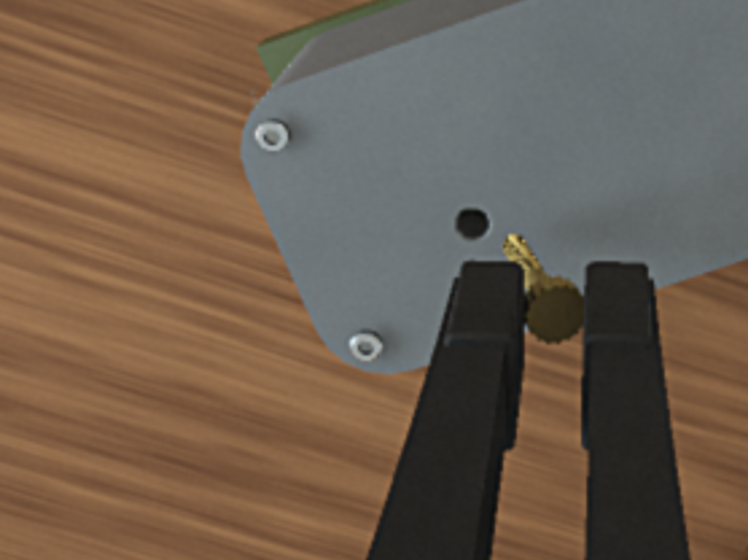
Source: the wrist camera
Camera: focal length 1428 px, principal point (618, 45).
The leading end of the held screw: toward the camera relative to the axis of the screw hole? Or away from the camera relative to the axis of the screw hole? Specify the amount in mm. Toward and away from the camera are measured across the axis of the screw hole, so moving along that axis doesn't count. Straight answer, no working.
0.3 mm away

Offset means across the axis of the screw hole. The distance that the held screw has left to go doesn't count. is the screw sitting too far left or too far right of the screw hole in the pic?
too far right

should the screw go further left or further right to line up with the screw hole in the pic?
further left

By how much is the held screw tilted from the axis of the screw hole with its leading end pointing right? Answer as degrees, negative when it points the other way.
-17

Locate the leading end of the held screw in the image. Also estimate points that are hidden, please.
(513, 244)

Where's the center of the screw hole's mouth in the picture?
(472, 224)

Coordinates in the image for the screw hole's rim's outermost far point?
(469, 239)

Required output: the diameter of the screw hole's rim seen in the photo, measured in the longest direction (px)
33

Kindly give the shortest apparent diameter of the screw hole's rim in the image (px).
31

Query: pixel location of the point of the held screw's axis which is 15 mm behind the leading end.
(543, 293)

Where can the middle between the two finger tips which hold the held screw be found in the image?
(554, 314)

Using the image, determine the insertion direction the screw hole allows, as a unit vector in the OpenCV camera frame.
[0.00, -0.26, 0.97]

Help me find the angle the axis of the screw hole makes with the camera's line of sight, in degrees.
23

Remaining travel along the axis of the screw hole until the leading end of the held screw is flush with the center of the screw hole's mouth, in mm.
2.9 mm

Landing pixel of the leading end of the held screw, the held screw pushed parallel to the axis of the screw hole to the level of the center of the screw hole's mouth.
(515, 235)

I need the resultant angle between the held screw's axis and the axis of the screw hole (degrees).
17
